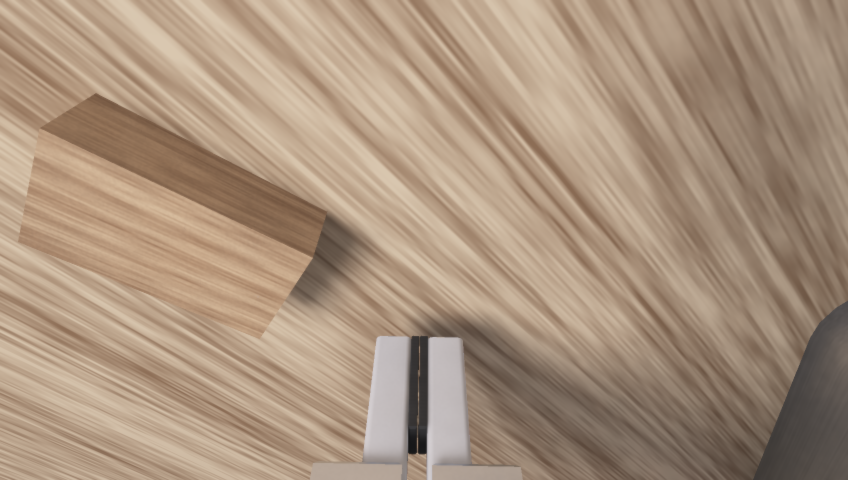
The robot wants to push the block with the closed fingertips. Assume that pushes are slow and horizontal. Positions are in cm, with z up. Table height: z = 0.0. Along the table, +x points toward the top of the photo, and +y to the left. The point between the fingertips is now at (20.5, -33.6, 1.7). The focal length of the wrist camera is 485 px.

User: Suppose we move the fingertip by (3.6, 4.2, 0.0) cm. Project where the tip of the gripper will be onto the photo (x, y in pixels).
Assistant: (265, 257)

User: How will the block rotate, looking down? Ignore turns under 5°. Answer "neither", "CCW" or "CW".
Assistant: CCW

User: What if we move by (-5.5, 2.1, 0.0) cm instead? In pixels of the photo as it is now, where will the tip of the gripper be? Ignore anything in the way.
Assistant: (365, 445)
